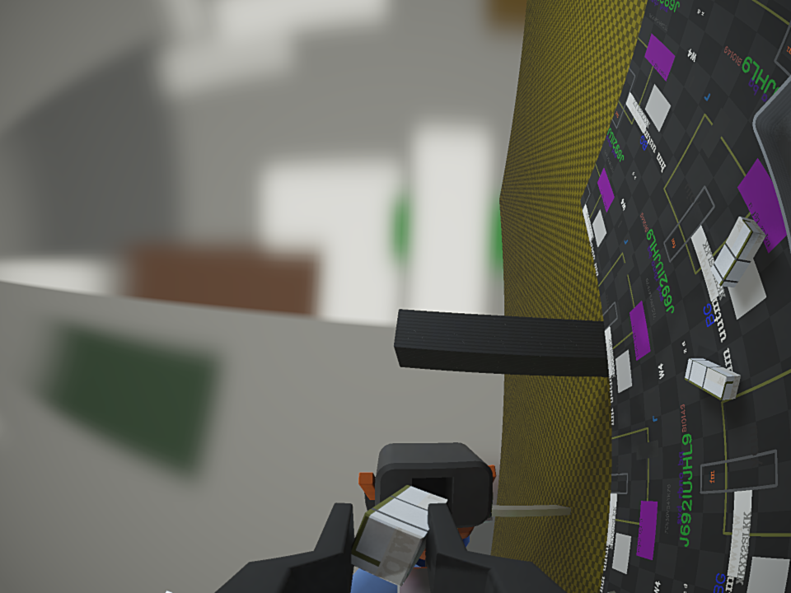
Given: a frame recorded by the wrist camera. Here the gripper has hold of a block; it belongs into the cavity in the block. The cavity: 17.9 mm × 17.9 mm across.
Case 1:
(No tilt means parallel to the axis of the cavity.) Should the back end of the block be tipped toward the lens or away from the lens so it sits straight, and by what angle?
Away from the lens, 12°
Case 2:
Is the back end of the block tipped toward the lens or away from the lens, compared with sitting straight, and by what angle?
Toward the lens, 12°
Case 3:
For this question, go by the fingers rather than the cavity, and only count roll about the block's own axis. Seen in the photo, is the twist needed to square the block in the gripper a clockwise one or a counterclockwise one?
It's a counterclockwise twist.
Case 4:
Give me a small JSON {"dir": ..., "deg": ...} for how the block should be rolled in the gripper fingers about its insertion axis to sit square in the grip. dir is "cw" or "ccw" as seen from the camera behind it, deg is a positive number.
{"dir": "ccw", "deg": 20}
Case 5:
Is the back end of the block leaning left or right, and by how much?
Left, 13°
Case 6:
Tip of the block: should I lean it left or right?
Left.
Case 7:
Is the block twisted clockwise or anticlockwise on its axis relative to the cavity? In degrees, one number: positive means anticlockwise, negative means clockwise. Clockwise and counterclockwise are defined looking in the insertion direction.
-19
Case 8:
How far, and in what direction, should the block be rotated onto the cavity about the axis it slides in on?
19 degrees counterclockwise
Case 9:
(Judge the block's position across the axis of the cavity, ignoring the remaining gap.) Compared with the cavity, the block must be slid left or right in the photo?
Right
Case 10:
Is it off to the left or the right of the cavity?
left
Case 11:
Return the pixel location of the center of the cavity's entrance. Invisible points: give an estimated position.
(432, 496)
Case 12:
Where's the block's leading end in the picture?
(419, 510)
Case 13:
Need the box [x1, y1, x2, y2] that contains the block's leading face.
[394, 486, 445, 534]
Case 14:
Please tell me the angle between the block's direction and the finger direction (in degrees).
27°
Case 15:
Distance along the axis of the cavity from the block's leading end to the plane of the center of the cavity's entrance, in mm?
14.4 mm
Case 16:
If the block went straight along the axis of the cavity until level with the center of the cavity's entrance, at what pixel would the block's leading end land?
(417, 498)
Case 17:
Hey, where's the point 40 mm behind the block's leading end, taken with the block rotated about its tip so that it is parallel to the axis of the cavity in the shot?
(430, 559)
